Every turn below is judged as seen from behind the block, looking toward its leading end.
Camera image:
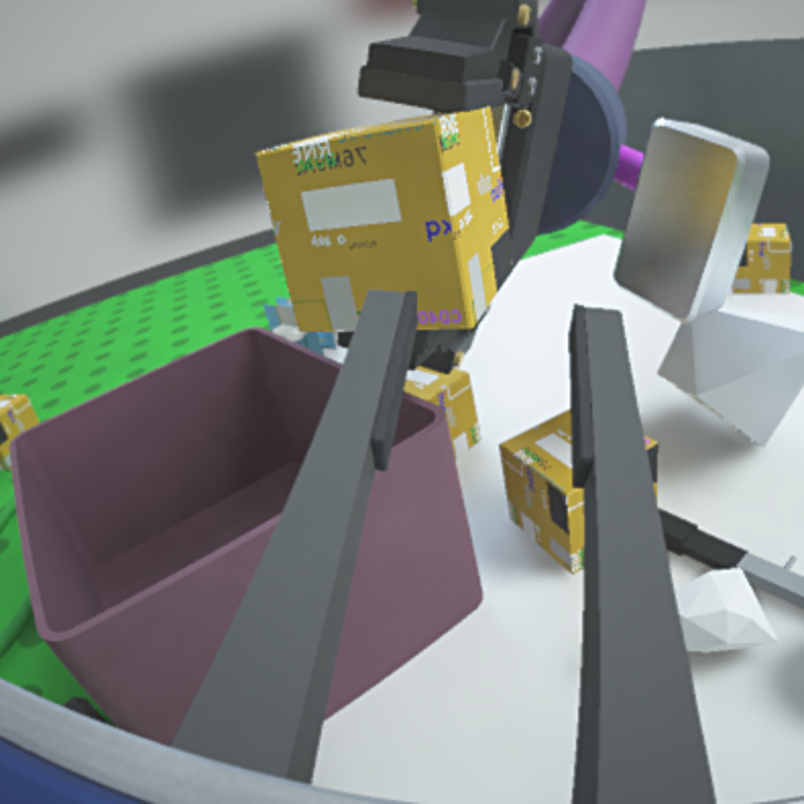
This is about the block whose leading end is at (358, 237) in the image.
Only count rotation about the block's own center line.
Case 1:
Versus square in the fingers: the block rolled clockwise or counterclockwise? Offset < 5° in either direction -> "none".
Clockwise
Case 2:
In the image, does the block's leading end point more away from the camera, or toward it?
Toward
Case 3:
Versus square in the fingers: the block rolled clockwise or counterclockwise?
Clockwise
